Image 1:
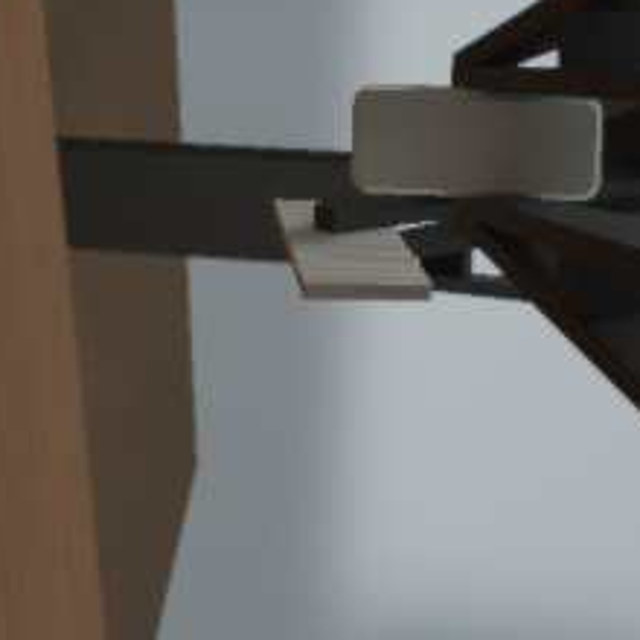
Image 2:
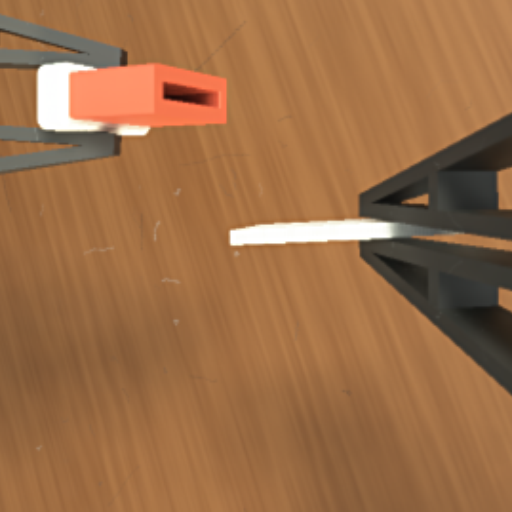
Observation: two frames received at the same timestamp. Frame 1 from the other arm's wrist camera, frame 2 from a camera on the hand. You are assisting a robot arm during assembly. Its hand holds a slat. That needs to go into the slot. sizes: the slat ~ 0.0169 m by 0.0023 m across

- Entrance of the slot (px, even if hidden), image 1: (458, 118)
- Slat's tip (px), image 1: (368, 293)
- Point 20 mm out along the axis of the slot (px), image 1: (447, 101)
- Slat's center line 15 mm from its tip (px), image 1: (350, 257)
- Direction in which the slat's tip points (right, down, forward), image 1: [0.04, 0.15, -0.99]
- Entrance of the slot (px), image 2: (193, 95)
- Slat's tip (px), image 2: (246, 234)
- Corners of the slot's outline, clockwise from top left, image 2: (163, 81), (219, 92), (219, 107), (163, 99)
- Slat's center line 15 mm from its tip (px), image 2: (329, 230)
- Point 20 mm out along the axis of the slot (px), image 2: (301, 88)
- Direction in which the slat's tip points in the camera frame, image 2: [-0.92, 0.08, 0.38]
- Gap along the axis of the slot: 4 mm
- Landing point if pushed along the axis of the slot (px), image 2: (224, 233)
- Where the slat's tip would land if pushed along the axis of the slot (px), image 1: (368, 302)

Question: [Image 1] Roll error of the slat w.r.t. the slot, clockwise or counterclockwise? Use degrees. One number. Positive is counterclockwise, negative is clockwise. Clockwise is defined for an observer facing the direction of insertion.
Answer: 1

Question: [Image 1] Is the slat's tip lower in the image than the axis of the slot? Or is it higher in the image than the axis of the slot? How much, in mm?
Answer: 24 mm lower

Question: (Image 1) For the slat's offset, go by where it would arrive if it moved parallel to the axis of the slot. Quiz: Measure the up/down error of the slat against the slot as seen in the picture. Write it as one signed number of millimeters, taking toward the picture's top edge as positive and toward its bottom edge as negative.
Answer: -24 mm

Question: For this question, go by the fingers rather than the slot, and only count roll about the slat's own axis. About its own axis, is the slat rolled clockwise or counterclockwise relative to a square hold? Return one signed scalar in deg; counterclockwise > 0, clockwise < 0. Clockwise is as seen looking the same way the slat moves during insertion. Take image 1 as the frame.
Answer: 0

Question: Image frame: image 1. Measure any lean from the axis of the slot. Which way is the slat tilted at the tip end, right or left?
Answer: Right

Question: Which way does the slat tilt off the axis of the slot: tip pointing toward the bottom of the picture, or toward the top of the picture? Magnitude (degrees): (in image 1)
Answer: 4° down

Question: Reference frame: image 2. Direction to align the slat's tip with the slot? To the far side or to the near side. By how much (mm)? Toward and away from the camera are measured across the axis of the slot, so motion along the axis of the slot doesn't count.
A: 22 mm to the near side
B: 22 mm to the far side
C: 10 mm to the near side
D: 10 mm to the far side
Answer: C

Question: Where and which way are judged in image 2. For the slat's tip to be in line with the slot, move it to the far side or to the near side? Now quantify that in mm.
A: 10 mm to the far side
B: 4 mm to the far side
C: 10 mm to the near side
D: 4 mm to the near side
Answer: C
